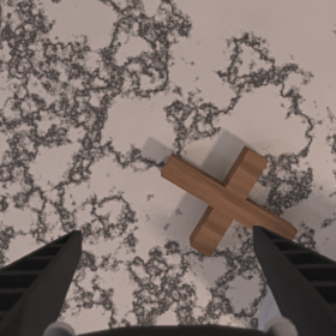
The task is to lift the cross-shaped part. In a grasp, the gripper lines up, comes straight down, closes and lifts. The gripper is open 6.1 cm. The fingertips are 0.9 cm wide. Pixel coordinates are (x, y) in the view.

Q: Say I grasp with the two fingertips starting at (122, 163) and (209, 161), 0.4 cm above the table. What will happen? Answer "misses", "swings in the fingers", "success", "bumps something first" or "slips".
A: slips
